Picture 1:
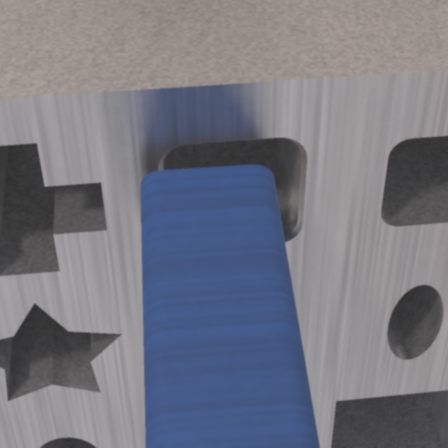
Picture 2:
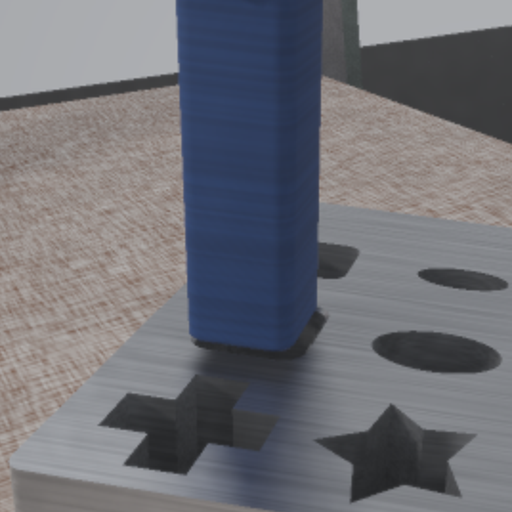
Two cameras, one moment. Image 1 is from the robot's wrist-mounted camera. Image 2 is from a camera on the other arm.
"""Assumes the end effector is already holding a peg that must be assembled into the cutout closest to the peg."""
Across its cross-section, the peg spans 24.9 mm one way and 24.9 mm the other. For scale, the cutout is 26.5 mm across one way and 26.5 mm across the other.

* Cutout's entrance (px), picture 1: (233, 197)
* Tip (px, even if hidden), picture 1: (208, 212)
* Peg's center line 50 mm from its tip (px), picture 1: (229, 431)
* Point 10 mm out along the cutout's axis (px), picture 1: (239, 232)
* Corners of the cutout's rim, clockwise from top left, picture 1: (162, 149), (303, 139), (297, 239), (169, 250)
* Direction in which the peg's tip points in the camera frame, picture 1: [-0.10, -0.68, 0.73]
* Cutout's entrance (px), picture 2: (262, 326)
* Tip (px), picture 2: (255, 322)
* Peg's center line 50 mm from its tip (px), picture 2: (253, 123)
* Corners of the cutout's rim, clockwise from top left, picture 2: (231, 295), (330, 309), (297, 360), (188, 344)
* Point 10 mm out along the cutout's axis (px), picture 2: (262, 289)
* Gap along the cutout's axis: 3.7 mm
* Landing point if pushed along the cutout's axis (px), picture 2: (255, 336)
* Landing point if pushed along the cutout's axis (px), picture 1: (206, 199)
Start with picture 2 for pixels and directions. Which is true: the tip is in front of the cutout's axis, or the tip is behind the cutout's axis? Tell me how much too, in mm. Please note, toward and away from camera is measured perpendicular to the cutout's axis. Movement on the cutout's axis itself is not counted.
In front, 4.9 mm
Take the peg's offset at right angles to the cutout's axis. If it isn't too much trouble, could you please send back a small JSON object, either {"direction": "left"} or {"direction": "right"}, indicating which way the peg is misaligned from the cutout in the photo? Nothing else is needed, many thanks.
{"direction": "left"}
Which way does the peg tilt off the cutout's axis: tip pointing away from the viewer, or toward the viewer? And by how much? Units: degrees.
Away, 1°
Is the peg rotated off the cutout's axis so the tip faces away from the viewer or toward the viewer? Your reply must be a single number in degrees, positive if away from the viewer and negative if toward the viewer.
1
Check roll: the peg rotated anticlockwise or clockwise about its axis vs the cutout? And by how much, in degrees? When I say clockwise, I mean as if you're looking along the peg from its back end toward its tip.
0°
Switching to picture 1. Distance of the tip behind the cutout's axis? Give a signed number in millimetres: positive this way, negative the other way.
-0.4
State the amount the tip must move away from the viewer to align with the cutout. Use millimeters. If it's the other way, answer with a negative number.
0.4
